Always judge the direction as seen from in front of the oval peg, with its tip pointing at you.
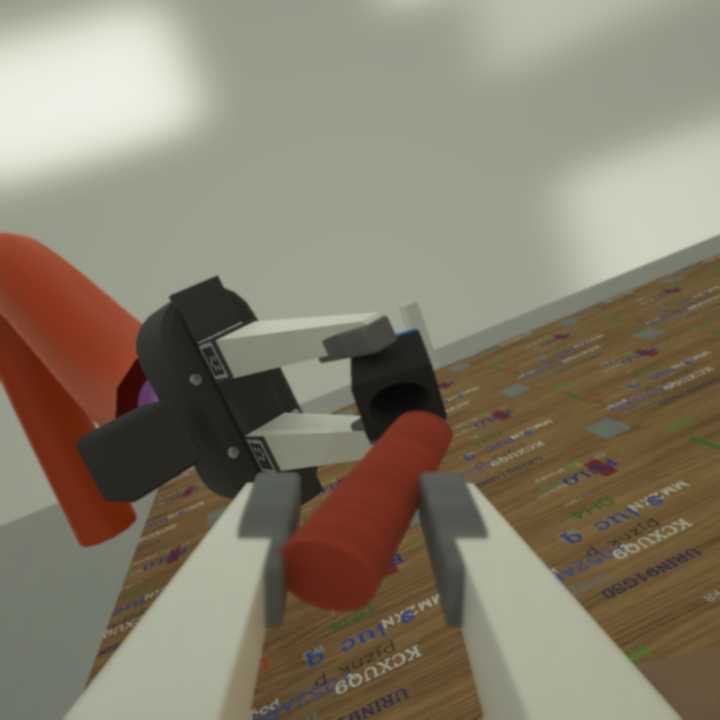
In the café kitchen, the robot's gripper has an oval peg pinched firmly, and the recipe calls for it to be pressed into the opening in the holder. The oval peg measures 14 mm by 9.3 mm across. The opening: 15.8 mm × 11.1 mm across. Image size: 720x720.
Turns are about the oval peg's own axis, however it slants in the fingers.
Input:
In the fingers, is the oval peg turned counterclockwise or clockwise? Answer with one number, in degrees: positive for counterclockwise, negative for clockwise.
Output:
8
